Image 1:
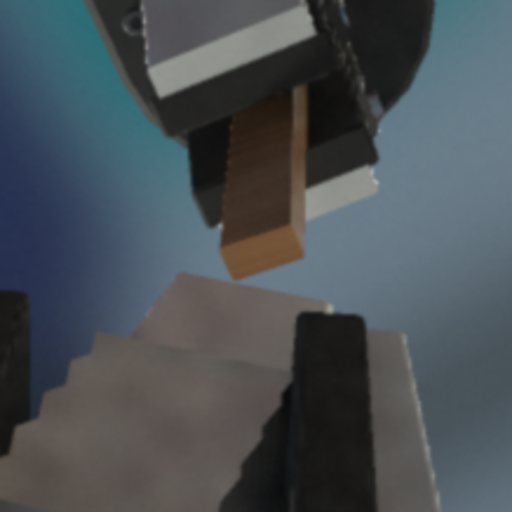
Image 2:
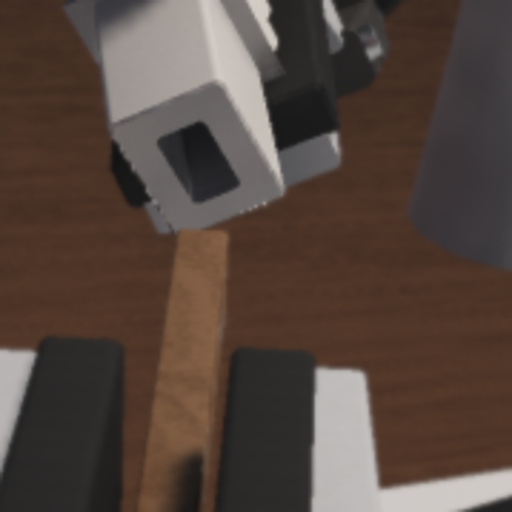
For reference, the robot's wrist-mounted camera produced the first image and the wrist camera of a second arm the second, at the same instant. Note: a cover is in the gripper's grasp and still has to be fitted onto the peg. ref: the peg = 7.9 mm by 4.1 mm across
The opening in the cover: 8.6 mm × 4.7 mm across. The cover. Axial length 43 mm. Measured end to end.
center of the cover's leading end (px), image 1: x=249, y=339
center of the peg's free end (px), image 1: x=261, y=253
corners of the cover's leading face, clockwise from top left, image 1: x=176, y=269, x=334, y=301, x=321, y=408, x=169, y=375
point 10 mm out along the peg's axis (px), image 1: x=258, y=304
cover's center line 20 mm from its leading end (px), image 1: x=183, y=444
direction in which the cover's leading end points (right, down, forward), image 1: [0.25, -0.41, 0.88]
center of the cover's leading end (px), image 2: x=198, y=163
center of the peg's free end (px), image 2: x=201, y=272
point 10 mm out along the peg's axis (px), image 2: x=209, y=211
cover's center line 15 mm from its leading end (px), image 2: x=180, y=62
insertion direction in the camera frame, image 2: [-0.02, 0.56, -0.83]
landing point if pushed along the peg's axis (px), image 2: x=183, y=271
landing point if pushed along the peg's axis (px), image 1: x=256, y=241
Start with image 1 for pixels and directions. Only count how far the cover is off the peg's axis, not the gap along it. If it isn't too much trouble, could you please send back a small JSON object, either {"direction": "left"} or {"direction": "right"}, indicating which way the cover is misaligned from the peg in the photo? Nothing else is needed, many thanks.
{"direction": "left"}
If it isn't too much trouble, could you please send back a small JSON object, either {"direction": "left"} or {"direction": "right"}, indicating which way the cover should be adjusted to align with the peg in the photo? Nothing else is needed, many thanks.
{"direction": "right"}
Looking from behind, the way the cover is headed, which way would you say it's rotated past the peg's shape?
Clockwise.
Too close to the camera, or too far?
Too close.
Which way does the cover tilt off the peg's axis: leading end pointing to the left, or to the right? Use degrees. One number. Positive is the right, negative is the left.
14
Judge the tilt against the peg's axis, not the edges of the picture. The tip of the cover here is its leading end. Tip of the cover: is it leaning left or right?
Right.
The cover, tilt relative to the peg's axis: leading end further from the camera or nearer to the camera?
further
